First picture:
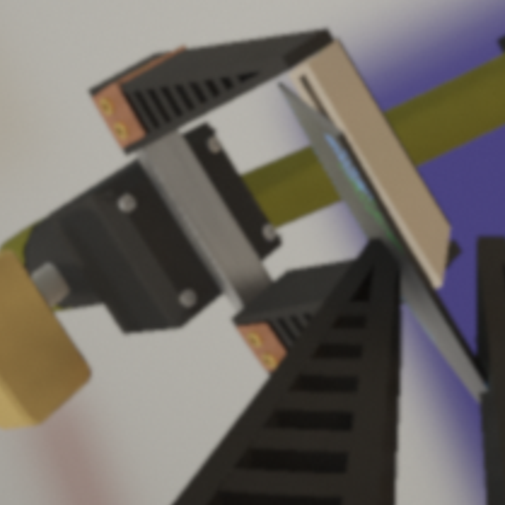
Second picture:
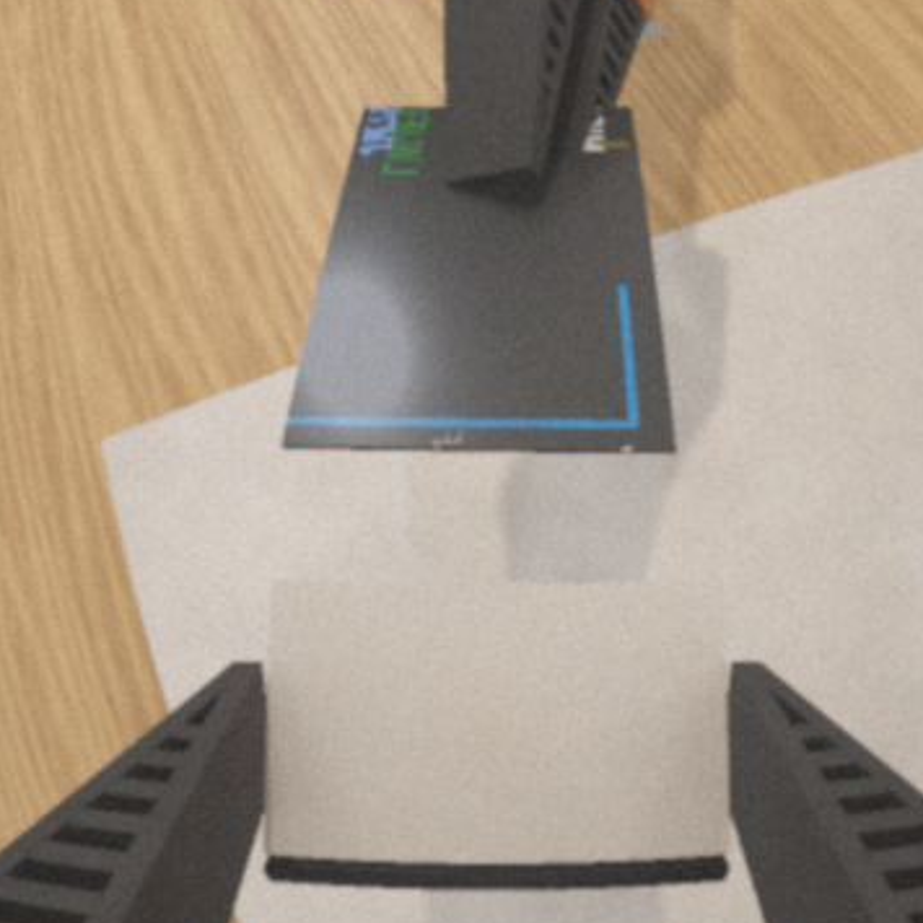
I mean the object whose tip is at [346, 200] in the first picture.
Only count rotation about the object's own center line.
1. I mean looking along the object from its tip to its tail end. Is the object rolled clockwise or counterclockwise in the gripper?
clockwise

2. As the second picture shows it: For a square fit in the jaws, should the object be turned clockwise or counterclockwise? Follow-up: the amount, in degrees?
28 degrees counterclockwise

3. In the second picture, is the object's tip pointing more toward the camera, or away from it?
toward
